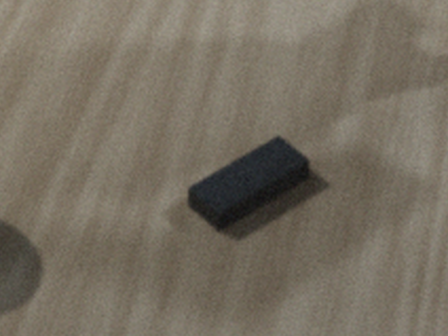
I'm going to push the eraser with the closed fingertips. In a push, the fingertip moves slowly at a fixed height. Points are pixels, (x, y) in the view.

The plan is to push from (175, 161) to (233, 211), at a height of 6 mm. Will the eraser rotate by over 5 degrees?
Yes.
